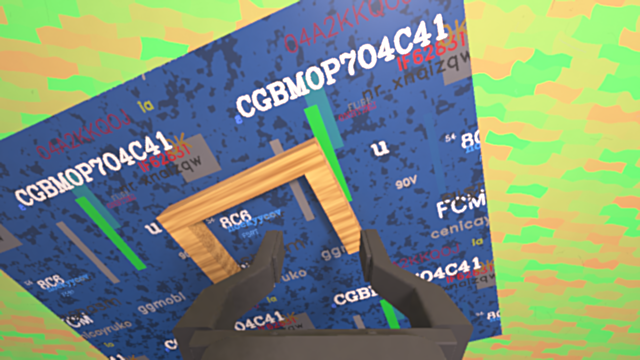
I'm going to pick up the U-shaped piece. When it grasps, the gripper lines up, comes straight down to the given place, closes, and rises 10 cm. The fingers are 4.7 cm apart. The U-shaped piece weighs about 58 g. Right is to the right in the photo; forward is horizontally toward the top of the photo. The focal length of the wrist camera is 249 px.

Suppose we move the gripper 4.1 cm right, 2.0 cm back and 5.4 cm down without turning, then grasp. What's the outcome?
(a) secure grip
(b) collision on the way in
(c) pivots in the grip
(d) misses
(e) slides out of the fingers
b

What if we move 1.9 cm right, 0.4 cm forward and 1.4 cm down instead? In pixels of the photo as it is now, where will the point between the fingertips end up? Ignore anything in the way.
(349, 223)

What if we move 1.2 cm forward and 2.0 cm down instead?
(321, 209)

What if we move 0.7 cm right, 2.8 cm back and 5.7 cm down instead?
(328, 225)
